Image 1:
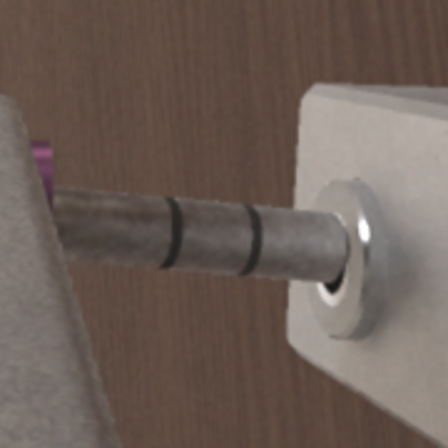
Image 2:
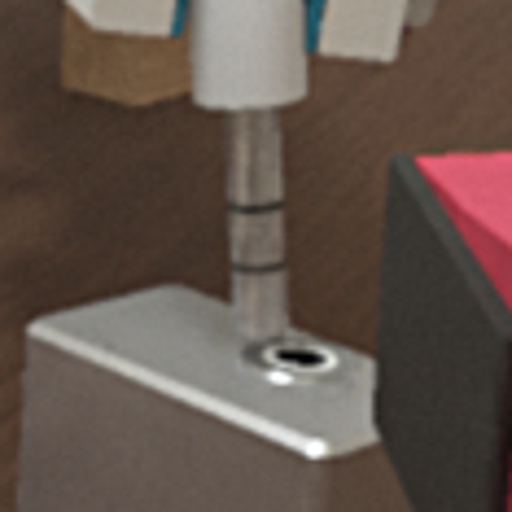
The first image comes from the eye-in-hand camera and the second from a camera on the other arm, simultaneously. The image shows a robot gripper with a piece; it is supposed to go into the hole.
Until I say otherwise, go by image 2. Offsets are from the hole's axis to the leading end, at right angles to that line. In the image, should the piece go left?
No
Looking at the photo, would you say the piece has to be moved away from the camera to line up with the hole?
No
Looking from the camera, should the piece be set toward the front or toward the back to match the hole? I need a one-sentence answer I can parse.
It should be set toward the front.
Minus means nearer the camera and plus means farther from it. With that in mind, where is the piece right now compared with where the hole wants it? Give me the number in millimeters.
+1.6 mm
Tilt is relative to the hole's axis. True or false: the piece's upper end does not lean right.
true
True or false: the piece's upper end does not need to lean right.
false
